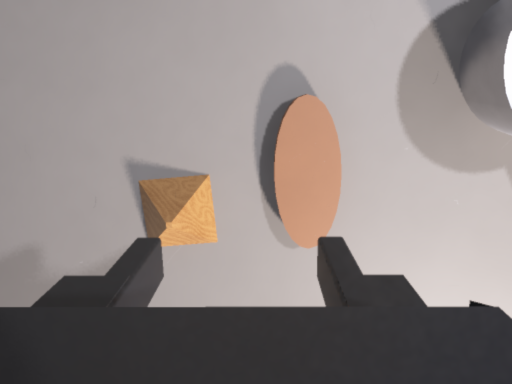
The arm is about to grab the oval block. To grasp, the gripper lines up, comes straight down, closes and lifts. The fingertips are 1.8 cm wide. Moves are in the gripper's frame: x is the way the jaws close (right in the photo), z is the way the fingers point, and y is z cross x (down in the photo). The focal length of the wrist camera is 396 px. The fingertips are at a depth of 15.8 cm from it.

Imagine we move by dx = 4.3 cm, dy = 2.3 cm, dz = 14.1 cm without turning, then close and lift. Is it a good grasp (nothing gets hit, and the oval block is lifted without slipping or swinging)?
Yes.

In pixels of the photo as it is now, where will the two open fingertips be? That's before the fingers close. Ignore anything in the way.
(267, 210) and (348, 209)

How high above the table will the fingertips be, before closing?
0.9 cm
